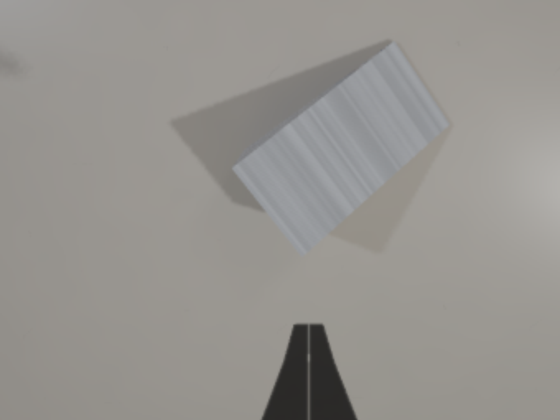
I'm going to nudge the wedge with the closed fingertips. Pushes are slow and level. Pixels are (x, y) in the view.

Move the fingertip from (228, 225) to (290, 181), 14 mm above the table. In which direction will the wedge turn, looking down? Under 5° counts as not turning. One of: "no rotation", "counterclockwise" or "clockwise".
no rotation
